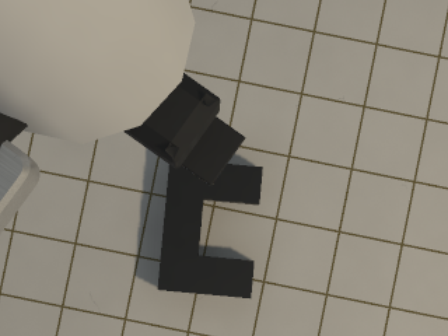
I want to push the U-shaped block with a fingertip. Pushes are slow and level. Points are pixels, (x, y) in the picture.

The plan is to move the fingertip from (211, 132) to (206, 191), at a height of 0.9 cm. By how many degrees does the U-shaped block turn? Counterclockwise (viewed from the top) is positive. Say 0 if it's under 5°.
0
